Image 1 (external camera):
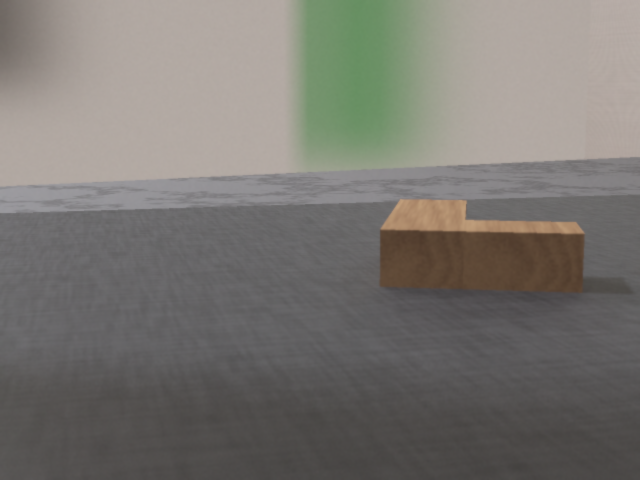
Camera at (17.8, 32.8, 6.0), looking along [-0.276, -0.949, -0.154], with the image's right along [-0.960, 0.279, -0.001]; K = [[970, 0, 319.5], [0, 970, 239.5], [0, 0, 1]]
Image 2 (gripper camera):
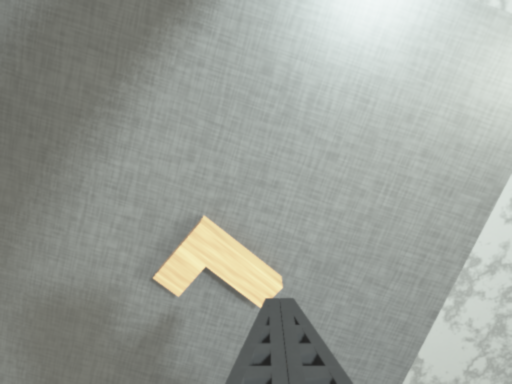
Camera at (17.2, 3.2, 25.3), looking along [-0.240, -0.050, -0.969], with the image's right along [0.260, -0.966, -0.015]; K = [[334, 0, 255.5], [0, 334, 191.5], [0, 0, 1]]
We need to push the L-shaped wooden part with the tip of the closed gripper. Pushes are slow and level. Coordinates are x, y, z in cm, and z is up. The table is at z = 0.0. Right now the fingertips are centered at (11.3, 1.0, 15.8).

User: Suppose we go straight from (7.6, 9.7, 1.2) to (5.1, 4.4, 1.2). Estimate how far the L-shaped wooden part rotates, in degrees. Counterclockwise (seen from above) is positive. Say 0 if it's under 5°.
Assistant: 0
